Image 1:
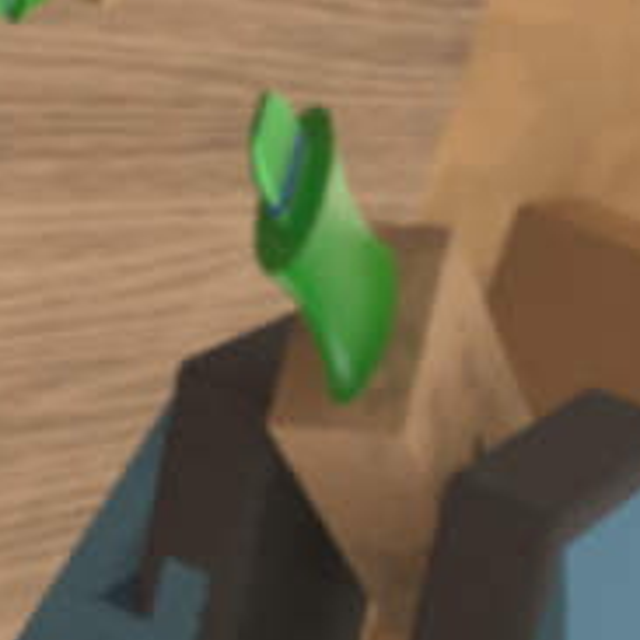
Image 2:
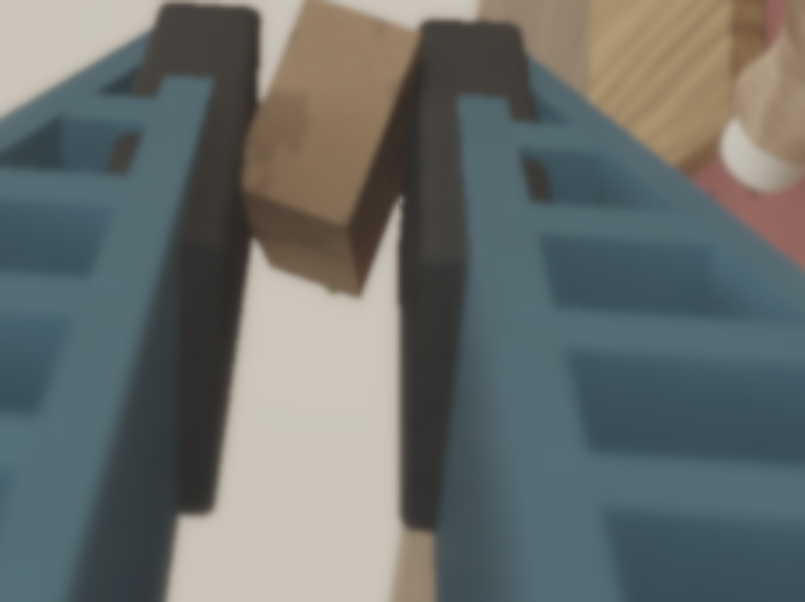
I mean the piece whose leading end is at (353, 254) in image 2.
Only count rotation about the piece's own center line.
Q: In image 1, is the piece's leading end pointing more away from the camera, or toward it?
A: toward
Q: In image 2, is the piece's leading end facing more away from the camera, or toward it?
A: away
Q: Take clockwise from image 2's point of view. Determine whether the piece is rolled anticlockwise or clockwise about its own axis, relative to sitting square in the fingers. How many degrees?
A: 17° clockwise
